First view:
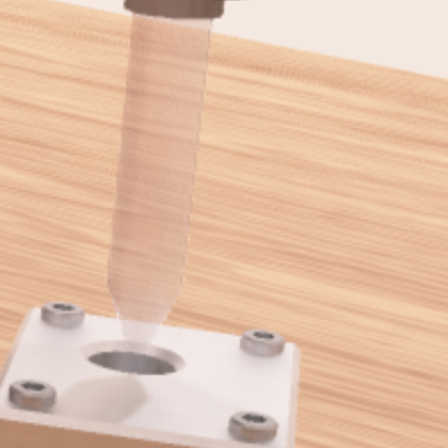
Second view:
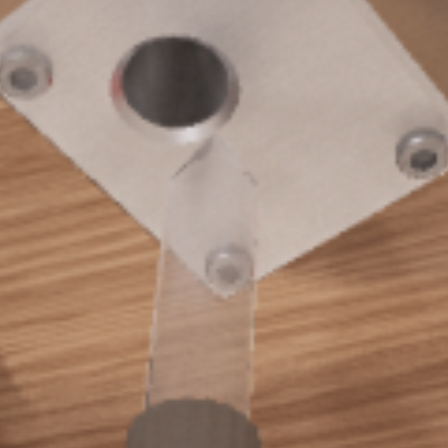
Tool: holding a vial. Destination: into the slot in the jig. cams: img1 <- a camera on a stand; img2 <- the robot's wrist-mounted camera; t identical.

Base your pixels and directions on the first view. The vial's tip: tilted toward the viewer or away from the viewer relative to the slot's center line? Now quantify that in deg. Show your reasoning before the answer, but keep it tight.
Tip at (137, 349)
30 mm back along its center line: (161, 125)
If it were straight, that would be at (168, 127)
The difference has a component of 1.5 px away from the viewer
At about 1.69 px/mm, that's 1.5 / 1.69 = 0.9 mm
Its back end leans asin(0.9 / 30) = 2° that way, so its tip points toward the viewer
Answer: toward, 2°

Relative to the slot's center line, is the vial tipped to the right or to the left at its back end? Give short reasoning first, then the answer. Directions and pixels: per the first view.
Tip at (137, 349)
30 mm back along its center line: (161, 125)
If it were straight, that would be at (168, 127)
The difference has a component of 8.0 px to the left
At about 7.82 px/mm, that's 8.0 / 7.82 = 1.0 mm
Its back end leans asin(1.0 / 30) = 2° that way, so its tip points to the right
Answer: left

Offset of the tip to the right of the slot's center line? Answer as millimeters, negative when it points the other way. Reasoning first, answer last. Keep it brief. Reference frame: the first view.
Tip at (137, 349), slot at (132, 357)
Gap along the axis ≈ 3.3 mm
Pushed straight in, it lands at (134, 372)
Its miss has a component of 3.4 px to the right
Scale that way ≈ 7.46 px/mm
Offset = 3.4 / 7.46 = 0.5 mm
Answer: 0.5

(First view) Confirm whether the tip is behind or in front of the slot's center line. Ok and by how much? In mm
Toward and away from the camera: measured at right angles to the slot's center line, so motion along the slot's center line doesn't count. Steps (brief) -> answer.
The first view: tip at (137, 349), slot at (132, 357)
The second view: tip at (217, 143), slot at (175, 90)
Let g be the gap along the axis, d the offset away from the first view's camera, and s the offset to the right in the first view
s ≈ 0.5 mm
In the first view it looks 1.1 mm out along the axis: 0.95 g + 0.3 d = 1.1
In the second view it looks 5.6 mm out along the axis: 0.58 g - 0.59 d - 0.56 s = 5.6
Solving: g = 3.3 mm, d = -6.7 mm
Answer: in front, 6.7 mm
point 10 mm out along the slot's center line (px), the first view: (142, 286)
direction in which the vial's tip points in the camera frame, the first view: [-0.06, 0.93, 0.36]
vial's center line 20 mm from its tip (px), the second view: (207, 263)
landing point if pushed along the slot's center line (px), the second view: (217, 126)
